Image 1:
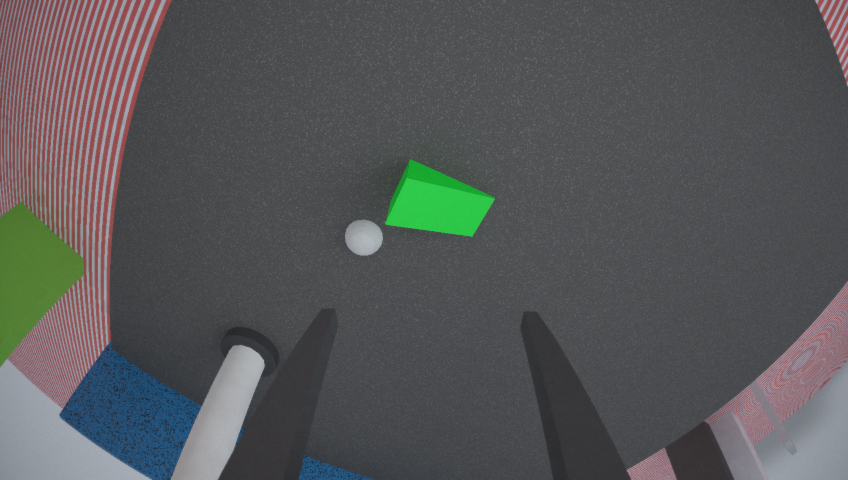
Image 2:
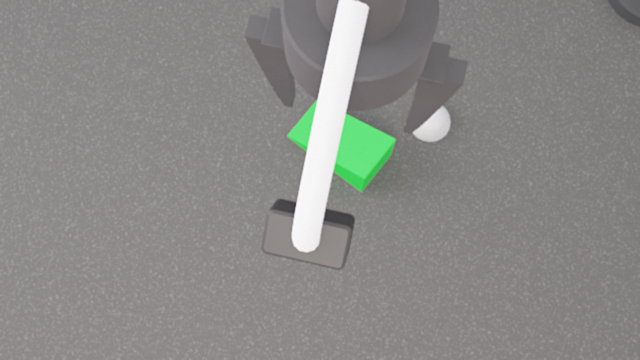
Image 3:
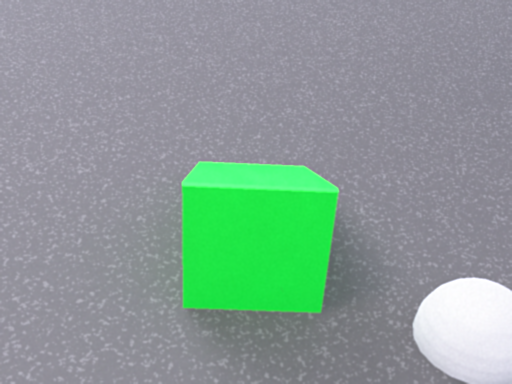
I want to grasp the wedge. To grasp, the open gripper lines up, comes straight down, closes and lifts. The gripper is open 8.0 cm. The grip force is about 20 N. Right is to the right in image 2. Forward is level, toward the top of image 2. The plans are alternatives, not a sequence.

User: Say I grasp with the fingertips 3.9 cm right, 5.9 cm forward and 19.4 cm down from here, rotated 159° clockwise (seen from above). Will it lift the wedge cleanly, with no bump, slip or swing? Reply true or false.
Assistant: false

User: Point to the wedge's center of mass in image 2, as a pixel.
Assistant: (350, 148)

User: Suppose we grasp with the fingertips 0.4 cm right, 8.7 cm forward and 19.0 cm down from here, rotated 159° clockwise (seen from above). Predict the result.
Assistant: The fingers miss it, and close on air.

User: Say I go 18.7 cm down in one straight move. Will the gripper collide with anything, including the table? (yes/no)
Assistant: no
